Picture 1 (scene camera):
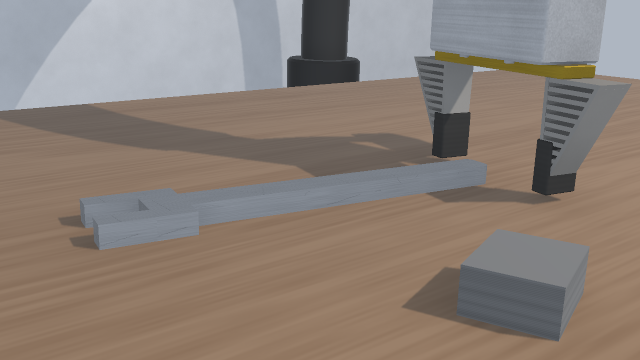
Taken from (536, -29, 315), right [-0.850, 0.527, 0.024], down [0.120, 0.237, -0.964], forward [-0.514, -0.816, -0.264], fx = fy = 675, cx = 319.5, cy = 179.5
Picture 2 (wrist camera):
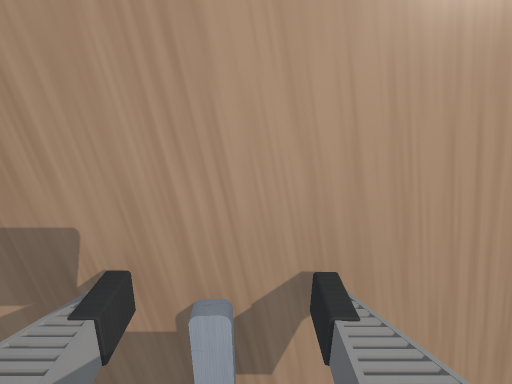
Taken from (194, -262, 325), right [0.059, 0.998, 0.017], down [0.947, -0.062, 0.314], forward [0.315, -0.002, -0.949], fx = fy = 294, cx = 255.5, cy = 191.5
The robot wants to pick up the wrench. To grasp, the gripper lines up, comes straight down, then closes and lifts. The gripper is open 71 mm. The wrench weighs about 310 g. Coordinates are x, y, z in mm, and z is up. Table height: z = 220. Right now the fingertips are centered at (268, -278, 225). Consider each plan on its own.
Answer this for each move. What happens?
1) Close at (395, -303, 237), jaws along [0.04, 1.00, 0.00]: The fingers miss it, and close on air.
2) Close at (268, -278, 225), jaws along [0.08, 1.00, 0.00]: It slips out as the fingers close.
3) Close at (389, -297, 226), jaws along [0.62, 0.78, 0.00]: It's held firmly, and lifts cleanly.
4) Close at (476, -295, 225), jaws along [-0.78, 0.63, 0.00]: A finger hits the wrench on the way in.
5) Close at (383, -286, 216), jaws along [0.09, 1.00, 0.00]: A finger hits the table on the way in.
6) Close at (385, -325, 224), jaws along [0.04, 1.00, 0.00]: A finger hits the wrench on the way in.
